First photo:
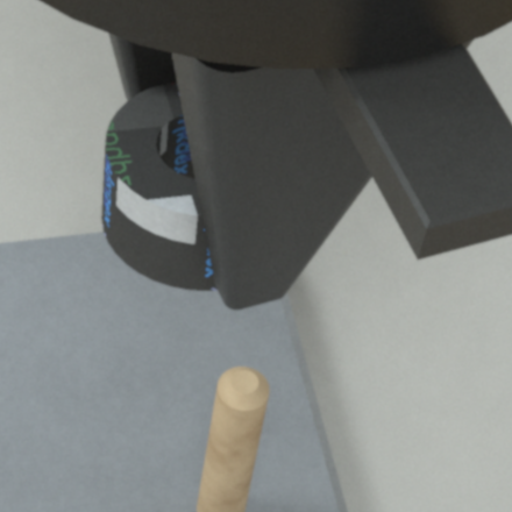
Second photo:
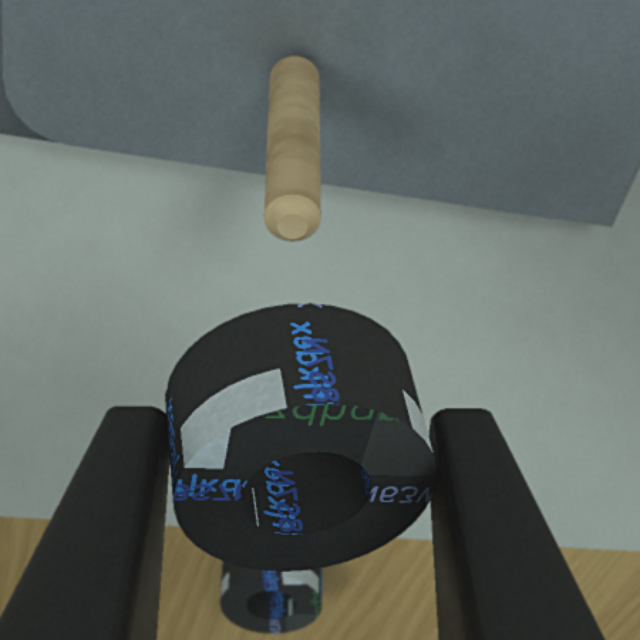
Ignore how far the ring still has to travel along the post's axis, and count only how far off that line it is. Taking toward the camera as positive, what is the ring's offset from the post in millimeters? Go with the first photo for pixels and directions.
6 mm
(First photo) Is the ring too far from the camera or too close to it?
Too close to the camera, by 6 mm.
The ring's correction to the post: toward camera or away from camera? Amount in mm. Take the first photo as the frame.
Away from camera, 6 mm.
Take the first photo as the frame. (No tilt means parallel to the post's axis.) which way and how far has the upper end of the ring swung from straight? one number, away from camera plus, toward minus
+8°
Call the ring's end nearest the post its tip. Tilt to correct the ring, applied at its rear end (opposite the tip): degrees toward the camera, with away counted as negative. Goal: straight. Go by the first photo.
8°
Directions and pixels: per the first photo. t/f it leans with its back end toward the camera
false
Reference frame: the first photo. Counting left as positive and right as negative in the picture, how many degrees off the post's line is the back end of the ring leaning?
2°
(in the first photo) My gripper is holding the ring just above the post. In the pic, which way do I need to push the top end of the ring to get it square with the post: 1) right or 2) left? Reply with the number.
1
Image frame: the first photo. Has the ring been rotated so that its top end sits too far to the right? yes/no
no
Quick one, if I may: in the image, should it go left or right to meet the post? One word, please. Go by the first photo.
right
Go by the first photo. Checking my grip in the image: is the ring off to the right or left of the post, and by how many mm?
Left, 10 mm
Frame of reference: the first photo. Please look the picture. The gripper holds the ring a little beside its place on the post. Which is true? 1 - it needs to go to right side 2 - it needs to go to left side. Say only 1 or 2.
1
